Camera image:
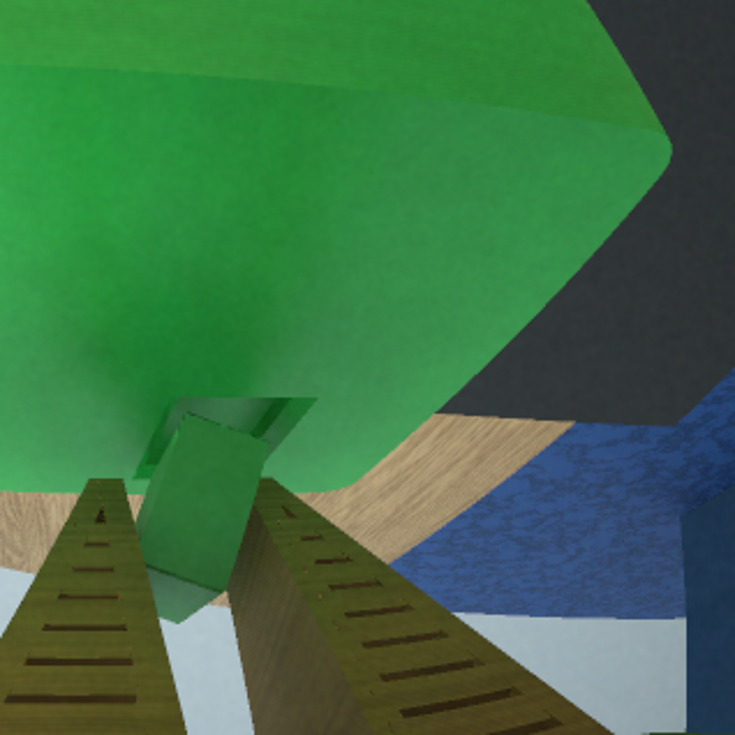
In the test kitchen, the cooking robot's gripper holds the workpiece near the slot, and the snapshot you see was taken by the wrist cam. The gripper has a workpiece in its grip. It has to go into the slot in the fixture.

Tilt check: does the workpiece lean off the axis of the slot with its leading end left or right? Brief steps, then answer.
Leading end at [206, 458]
20 mm back along its center line: [161, 590]
If it were straight, that would be at [214, 599]
The difference has a component of 52.0 px left
At about 7.64 px/mm, that's 52.0 / 7.64 = 6.8 mm
Its back end leans asin(6.8 / 20) = 20° that way, so its leading end points right
Answer: Right

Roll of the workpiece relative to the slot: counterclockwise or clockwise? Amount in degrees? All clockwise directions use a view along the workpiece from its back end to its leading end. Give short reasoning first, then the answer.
Across its leading end, its midline runs from [168, 444] to [244, 472]
Matched to the slot, that would run from [168, 444] to [244, 472]
So it's rolled about 0°
Answer: 0°

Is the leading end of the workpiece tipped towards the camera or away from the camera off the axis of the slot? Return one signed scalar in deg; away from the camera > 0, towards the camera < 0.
6
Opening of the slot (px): [216, 443]
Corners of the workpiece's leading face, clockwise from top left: [186, 410], [270, 440], [222, 498], [152, 473]
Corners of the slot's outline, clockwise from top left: [183, 403], [299, 403], [241, 475], [145, 475]
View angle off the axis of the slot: 69°
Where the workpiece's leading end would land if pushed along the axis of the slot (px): [205, 444]
